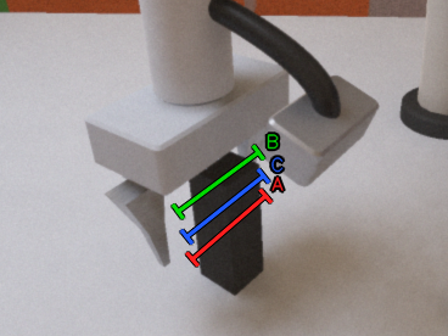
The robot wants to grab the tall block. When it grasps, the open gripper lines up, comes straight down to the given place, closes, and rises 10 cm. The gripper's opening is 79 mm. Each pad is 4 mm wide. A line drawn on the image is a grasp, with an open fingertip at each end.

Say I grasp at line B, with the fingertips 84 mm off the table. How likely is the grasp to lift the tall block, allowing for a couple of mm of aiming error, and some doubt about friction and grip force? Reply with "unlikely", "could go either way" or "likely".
likely
